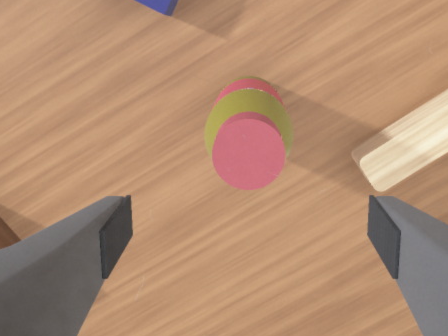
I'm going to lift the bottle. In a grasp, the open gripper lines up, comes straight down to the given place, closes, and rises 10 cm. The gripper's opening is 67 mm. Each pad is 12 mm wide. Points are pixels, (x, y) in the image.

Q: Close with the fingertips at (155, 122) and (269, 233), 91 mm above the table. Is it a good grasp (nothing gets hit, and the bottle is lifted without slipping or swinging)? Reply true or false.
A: false
